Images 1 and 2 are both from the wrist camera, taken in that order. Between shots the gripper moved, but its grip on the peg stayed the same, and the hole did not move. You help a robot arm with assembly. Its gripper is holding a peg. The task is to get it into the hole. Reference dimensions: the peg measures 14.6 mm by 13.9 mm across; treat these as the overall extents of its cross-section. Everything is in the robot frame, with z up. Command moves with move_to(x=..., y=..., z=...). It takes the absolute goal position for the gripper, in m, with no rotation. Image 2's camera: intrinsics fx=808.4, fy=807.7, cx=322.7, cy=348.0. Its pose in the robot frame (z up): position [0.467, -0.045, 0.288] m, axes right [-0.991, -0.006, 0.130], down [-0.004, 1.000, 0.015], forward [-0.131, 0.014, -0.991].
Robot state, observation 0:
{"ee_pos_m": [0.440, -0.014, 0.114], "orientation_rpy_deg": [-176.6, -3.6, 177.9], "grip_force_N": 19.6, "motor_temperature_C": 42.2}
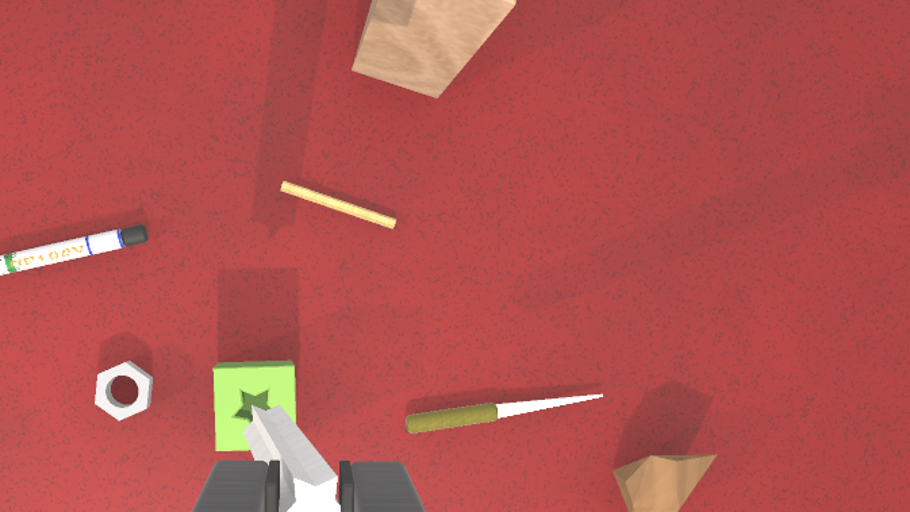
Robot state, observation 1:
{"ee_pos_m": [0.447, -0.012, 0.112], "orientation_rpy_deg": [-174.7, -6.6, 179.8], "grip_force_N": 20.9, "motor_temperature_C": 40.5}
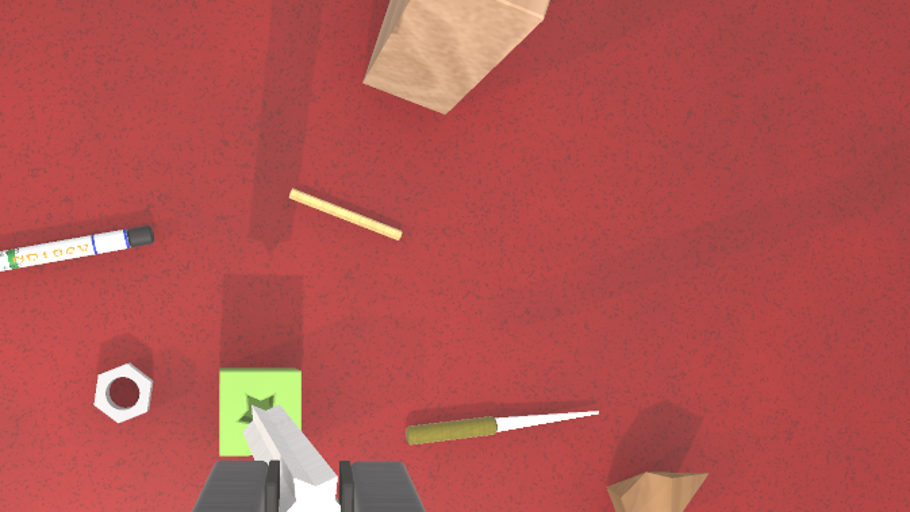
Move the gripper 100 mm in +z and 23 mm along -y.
move_to(x=0.447, y=-0.035, z=0.212)

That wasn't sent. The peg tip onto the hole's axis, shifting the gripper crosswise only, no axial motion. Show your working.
Now at [0.447, -0.012, 0.112]
Move by [0.000, -0.001, 0.000]
x: 0.447 + 0.000 = 0.447
y: -0.012 - 0.001 = -0.013
z: 0.112 + 0.000 = 0.112
=> move_to(x=0.447, y=-0.013, z=0.112)

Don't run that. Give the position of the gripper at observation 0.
[0.440, -0.014, 0.114]

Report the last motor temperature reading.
40.5 C

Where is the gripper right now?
[0.447, -0.012, 0.112]
